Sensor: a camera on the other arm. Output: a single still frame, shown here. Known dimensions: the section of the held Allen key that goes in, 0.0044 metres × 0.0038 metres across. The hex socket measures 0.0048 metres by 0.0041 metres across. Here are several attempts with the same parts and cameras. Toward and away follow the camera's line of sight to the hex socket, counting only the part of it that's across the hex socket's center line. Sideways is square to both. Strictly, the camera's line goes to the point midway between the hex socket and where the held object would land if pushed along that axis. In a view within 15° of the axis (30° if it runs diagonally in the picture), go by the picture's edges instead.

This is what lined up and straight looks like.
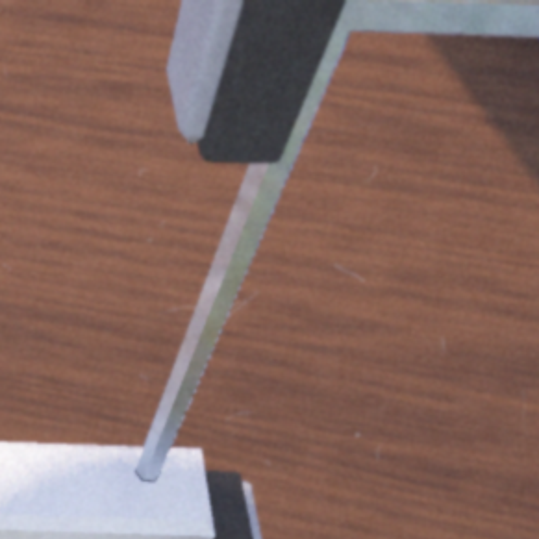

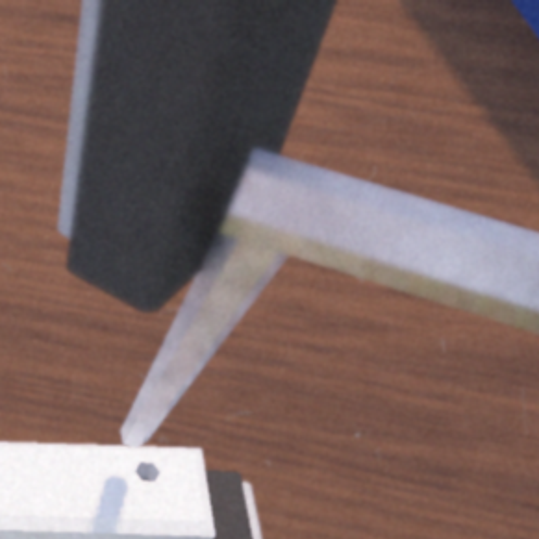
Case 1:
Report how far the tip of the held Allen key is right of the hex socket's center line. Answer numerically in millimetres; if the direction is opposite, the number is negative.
-4
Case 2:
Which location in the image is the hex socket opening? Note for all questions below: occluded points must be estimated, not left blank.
(147,471)

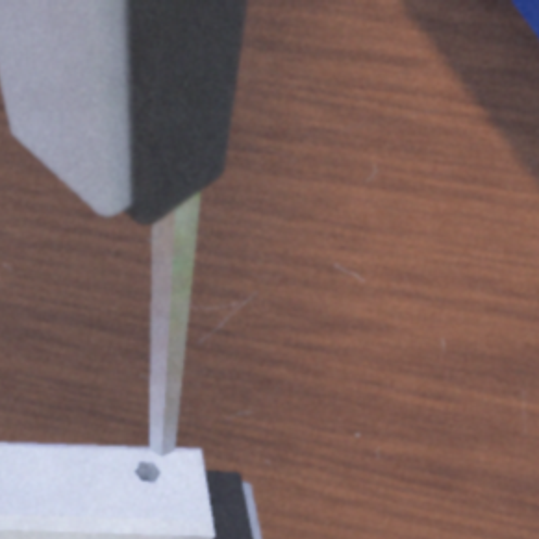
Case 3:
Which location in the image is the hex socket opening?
(147,471)

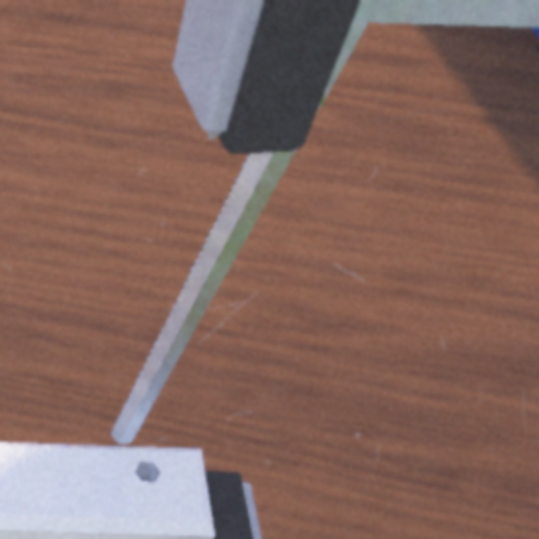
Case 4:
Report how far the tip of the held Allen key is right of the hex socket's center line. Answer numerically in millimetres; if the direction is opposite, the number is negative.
-6
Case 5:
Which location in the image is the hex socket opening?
(147,471)

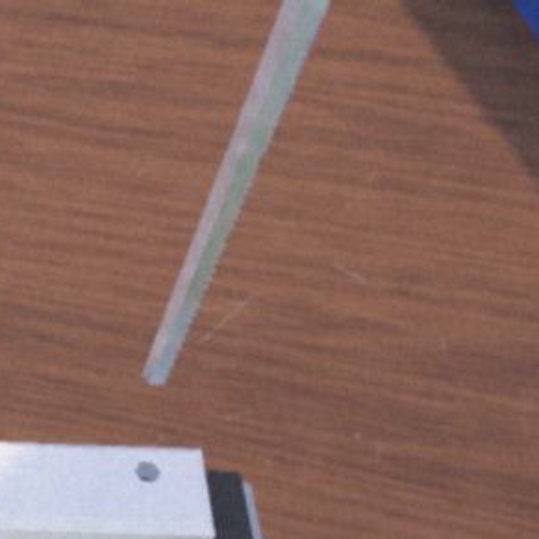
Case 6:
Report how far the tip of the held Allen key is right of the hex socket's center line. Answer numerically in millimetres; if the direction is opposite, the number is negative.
-4
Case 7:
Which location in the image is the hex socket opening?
(147,471)

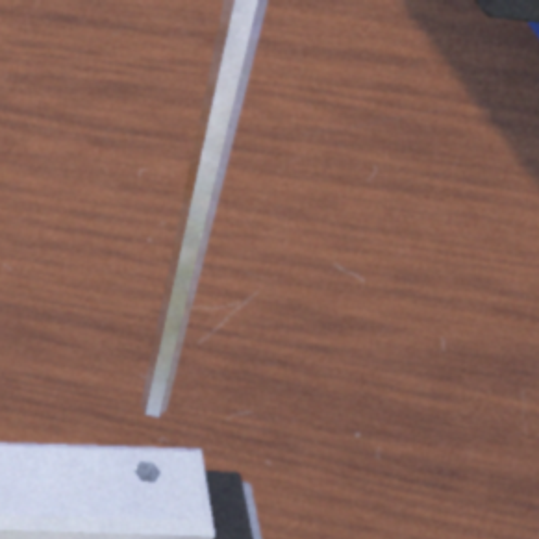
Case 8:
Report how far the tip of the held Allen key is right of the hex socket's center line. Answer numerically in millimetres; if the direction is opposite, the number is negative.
-3
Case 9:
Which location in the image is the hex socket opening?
(147,471)

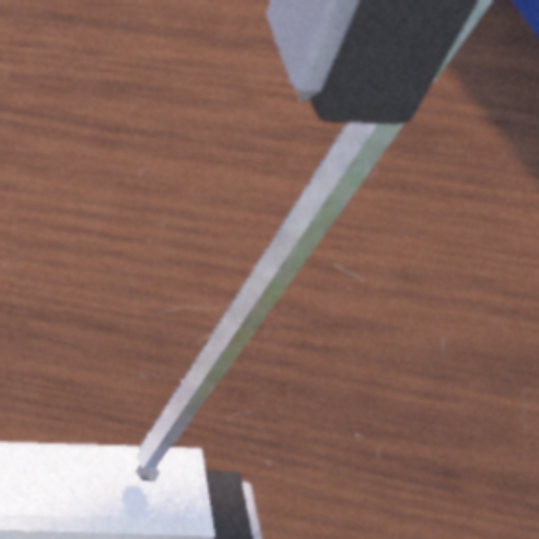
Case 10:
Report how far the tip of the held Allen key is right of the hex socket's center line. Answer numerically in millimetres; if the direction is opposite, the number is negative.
-1
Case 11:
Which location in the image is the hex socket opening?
(147,471)

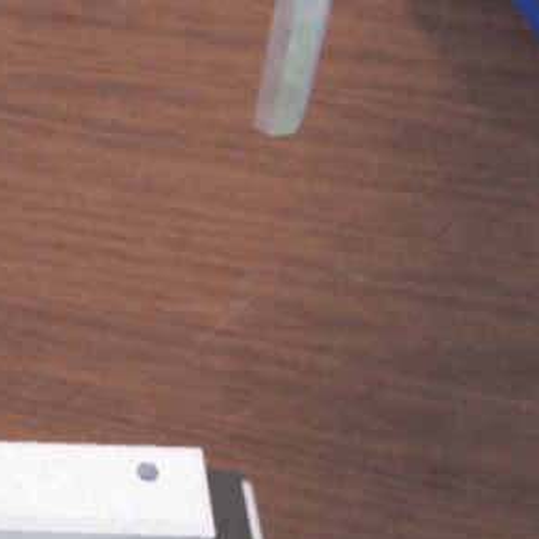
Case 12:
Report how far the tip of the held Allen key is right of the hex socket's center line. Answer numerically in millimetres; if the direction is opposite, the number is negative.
-1
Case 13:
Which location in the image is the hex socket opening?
(147,471)
